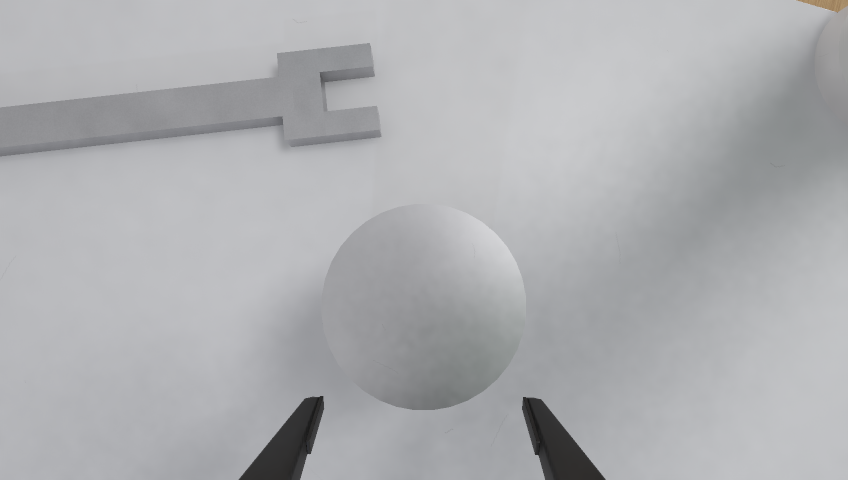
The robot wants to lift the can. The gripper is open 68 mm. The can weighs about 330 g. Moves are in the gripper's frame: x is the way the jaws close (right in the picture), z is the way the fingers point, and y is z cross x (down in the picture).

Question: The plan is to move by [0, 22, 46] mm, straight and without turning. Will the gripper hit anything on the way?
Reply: No

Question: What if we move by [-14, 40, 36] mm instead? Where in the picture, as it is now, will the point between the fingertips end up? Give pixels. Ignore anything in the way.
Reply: [391, 423]

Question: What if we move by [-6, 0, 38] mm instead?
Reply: [409, 341]
